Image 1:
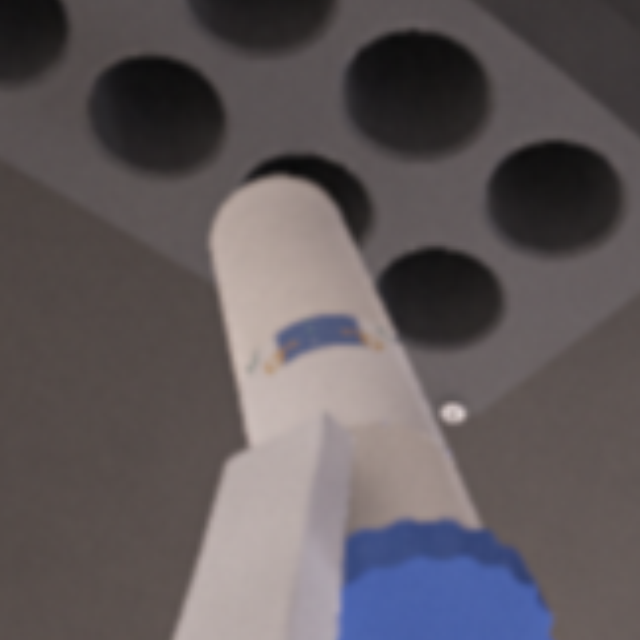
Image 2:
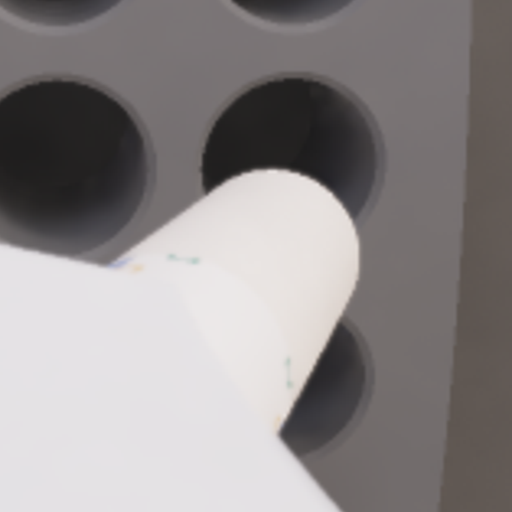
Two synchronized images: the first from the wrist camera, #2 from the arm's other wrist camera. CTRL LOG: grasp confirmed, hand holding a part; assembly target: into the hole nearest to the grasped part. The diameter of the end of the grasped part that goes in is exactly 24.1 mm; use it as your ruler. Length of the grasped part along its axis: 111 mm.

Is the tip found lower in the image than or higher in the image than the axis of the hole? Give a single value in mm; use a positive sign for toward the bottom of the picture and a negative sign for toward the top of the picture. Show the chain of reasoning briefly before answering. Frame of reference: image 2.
Tip at [272, 255], hole at [291, 168]
Gap along the axis ≈ 20.9 mm
Pushed straight in, it lands at [248, 218]
Its miss has a component of 48.5 px toward the bottom of the picture
Scale that way ≈ 6.39 px/mm
Offset = 48.5 / 6.39 = 7.6 mm
Answer: 7.6

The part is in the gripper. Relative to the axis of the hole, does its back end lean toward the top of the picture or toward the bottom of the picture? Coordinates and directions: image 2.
Up

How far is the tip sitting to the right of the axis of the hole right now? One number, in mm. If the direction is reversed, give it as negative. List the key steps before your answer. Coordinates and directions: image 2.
Tip at [272, 255], hole at [291, 168]
Gap along the axis ≈ 20.9 mm
Pushed straight in, it lands at [248, 218]
Its miss has a component of 41.1 px left
Scale that way ≈ 6.47 px/mm
Offset = 41.1 / 6.47 = 6.4 mm
Answer: -6.4

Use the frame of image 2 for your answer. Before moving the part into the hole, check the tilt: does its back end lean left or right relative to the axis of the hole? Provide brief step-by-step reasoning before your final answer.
Tip at [272, 255]
30 mm back along its center line: [224, 310]
If it were straight, that would be at [318, 326]
The difference has a component of 90.8 px left
At about 8.61 px/mm, that's 90.8 / 8.61 = 10.5 mm
Its back end leans asin(10.5 / 30) = 20° that way, so its tip points right
Answer: Left
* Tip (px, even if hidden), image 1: [276, 237]
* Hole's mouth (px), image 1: [302, 212]
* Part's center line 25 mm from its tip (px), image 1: [296, 297]
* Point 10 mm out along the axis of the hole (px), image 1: [297, 242]
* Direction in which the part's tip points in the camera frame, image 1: [-0.15, -0.59, 0.79]
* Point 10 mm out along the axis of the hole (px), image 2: [304, 183]
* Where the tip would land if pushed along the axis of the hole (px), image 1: [290, 172]

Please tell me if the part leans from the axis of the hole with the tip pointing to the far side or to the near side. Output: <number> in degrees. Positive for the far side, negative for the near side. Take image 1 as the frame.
17

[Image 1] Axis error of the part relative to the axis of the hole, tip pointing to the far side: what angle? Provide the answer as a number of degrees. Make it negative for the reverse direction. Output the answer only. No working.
17
